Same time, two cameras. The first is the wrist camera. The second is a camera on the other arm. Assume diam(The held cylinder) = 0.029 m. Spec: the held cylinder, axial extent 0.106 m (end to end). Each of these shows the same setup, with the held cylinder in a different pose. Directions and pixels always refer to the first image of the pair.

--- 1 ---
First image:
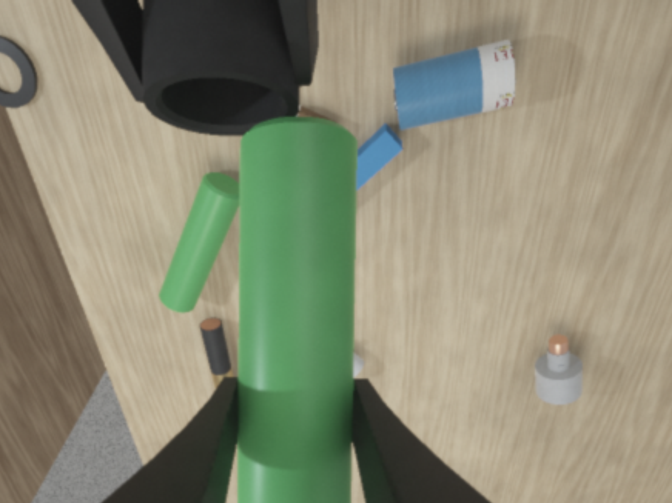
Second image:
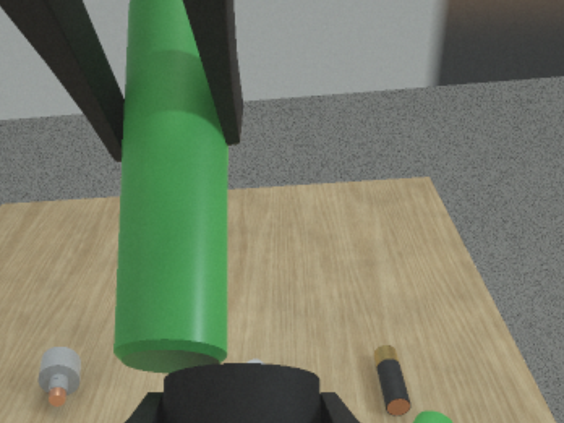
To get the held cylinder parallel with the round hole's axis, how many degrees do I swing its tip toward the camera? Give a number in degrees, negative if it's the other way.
0
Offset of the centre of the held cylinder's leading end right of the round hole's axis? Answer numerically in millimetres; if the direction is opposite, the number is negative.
+18.9
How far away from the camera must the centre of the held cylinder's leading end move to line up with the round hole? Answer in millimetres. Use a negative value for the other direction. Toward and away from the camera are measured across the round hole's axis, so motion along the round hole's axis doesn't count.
-0.3
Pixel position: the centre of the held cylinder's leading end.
[298, 136]
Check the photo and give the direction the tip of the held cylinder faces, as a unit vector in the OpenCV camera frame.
[0.01, -1.00, -0.04]
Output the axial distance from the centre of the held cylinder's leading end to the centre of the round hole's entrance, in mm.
6.3 mm

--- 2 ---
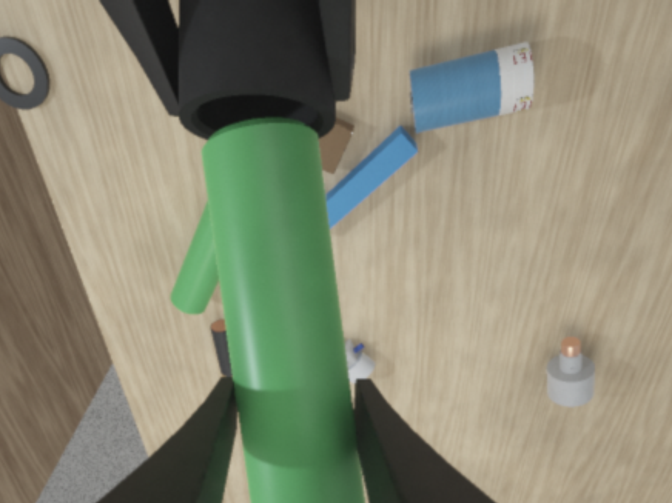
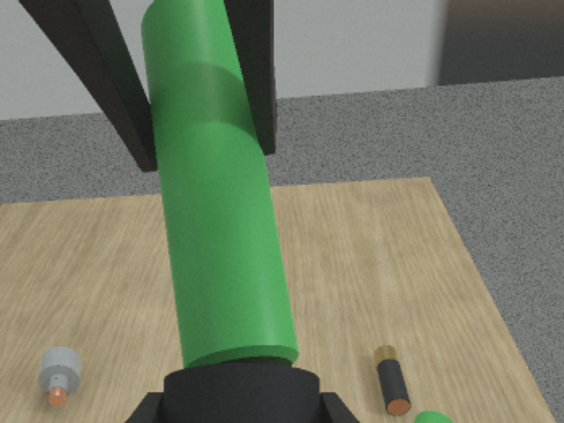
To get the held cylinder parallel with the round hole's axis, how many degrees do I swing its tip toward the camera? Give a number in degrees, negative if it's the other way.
+1
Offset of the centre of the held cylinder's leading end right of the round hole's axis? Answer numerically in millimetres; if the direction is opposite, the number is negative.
+0.3
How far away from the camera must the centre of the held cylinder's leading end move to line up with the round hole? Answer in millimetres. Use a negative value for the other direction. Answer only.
-2.2
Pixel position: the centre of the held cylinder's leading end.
[258, 138]
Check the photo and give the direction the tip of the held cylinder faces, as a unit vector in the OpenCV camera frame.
[-0.13, -0.99, -0.05]
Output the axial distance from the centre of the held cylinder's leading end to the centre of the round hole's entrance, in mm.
3.0 mm

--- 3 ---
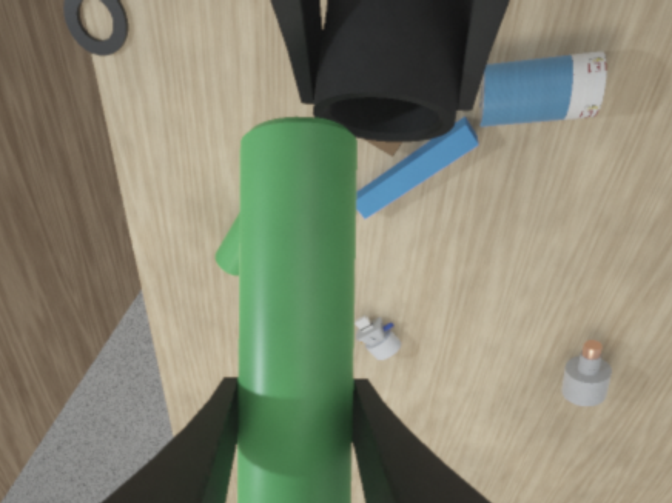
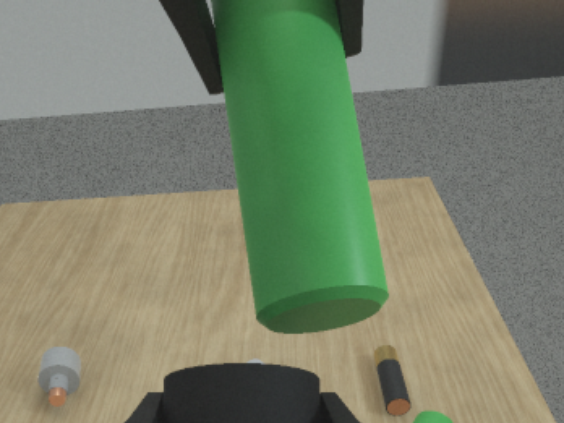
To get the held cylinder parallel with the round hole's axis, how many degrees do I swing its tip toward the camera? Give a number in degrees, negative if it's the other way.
+4
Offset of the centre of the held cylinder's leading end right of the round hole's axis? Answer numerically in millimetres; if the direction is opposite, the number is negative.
-20.7
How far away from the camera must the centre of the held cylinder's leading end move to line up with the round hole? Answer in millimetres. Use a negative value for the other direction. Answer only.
+13.6
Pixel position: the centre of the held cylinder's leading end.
[298, 136]
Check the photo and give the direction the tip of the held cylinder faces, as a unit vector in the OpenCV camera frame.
[0.01, -1.00, -0.04]
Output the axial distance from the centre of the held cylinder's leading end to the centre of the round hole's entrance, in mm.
10.6 mm
